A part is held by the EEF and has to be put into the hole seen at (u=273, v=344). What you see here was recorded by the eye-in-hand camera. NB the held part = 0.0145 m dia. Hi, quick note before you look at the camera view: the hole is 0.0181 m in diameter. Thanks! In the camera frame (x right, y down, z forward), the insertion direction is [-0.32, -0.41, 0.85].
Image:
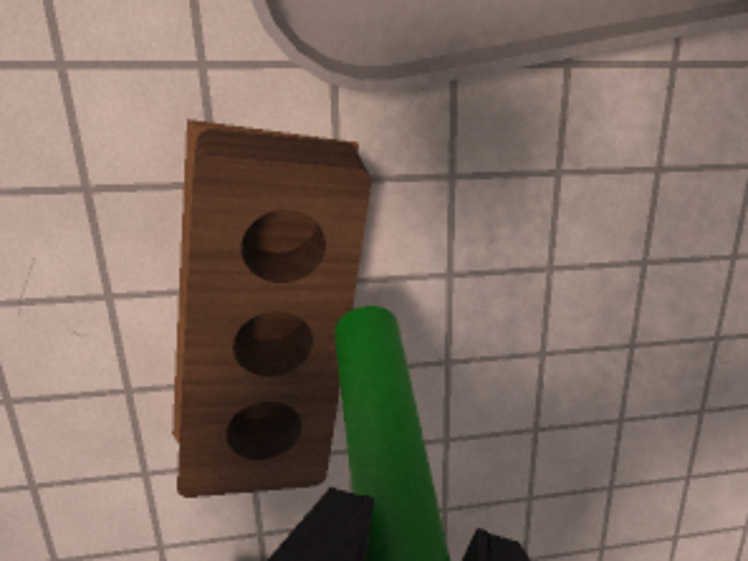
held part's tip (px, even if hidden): (366, 326)
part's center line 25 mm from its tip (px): (380, 412)
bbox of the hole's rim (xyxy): [233, 311, 313, 376]
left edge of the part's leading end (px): (339, 330)
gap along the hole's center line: 0.009 m
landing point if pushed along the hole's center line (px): (359, 306)
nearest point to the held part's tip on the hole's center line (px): (276, 366)

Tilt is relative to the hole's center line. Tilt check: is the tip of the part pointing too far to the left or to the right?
right

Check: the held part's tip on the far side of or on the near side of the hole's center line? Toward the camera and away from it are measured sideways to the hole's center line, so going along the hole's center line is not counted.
near side

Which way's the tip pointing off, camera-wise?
Toward the camera.

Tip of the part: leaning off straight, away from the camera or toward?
Toward
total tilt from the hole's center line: 12°
